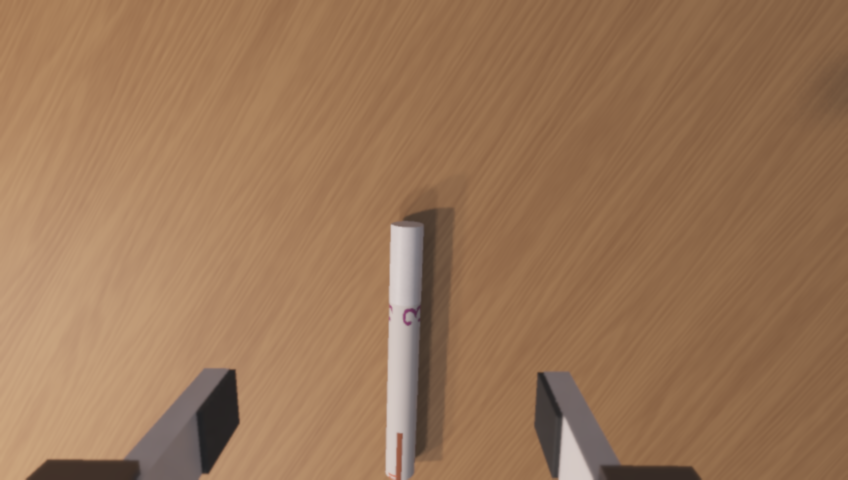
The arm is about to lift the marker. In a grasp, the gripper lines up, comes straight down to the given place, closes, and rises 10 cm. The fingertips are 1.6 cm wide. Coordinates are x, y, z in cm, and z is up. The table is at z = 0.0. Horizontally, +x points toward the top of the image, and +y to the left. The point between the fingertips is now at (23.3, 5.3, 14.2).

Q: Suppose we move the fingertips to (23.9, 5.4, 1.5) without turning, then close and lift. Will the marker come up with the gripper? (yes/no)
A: no

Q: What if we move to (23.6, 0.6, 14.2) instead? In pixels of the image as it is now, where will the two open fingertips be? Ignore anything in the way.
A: (414, 387) and (713, 390)

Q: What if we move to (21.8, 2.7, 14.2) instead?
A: (339, 446) and (629, 449)

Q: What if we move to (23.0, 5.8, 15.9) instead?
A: (190, 448) and (526, 451)

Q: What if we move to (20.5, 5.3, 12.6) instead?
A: (263, 453) and (520, 456)
